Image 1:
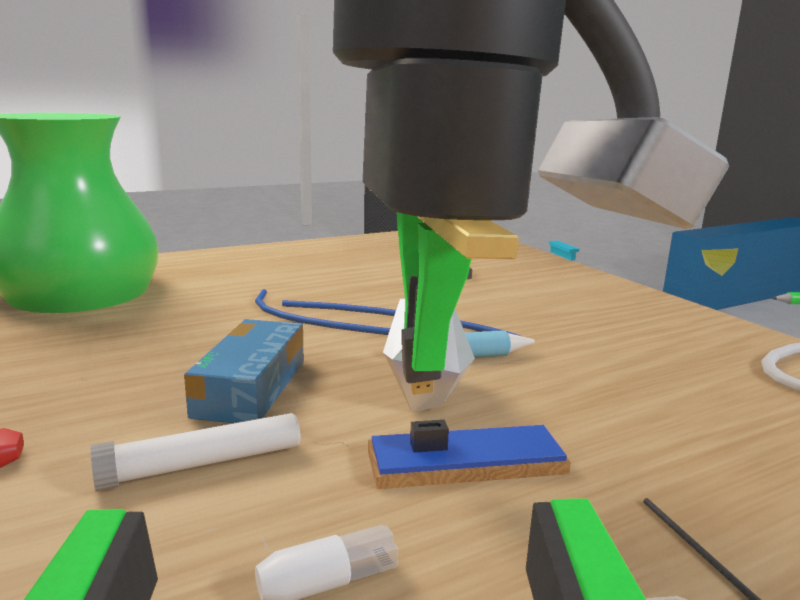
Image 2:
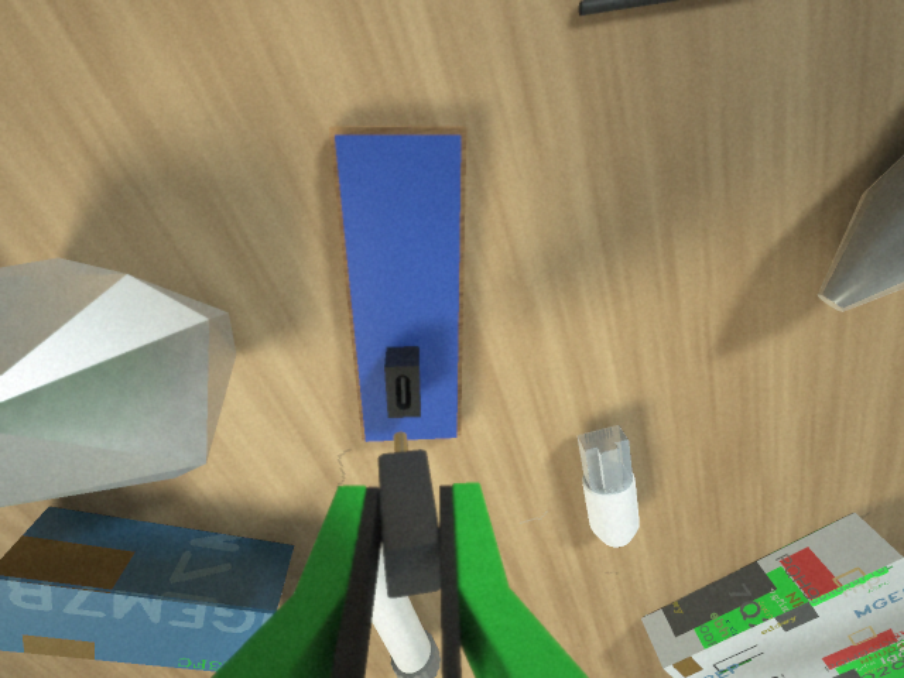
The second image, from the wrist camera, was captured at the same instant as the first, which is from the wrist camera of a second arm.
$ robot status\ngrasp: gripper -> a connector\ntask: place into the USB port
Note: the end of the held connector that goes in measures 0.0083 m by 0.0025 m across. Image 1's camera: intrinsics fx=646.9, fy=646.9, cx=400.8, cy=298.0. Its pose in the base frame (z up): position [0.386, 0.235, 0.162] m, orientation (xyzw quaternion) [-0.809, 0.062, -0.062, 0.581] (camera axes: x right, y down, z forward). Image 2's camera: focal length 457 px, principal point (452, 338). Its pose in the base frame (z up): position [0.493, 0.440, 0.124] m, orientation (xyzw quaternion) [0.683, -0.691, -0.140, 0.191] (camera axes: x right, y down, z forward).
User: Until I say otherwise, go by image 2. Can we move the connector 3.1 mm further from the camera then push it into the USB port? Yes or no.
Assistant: No. That move goes the wrong way. Swing the connector's rear end 6.0 degrees to the left and 5.4 degrees nearer to the camera, pivoting on its tip. Move the connector 3.1 mm nearer to the camera. Then slide it straight in.
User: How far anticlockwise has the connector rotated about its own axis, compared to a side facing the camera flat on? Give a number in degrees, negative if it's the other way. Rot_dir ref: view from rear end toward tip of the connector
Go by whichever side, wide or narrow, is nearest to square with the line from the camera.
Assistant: -1.7
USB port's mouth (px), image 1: (429, 425)
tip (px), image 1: (422, 392)
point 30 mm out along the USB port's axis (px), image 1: (433, 351)
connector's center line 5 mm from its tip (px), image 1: (422, 380)
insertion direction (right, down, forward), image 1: [-0.03, 0.95, 0.32]
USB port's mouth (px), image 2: (403, 392)
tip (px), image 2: (400, 446)
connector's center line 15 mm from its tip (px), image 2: (407, 513)
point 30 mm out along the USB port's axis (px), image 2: (398, 499)
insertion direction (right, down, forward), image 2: [-0.07, -0.45, 0.89]
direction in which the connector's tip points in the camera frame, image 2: [-0.17, -0.54, 0.83]
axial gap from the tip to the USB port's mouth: 13.8 mm
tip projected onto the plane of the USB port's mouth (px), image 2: (402, 404)
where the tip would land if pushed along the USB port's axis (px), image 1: (421, 425)
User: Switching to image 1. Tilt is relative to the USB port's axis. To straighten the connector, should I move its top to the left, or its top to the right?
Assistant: Top to the right
